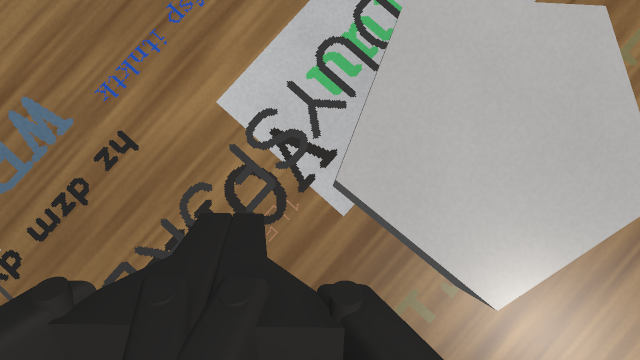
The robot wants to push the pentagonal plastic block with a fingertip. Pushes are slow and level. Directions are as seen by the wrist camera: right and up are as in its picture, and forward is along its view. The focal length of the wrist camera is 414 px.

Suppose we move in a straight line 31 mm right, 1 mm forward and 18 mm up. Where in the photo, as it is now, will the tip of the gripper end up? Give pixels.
[392, 166]

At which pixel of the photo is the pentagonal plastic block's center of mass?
[479, 144]

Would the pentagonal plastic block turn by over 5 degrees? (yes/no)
yes
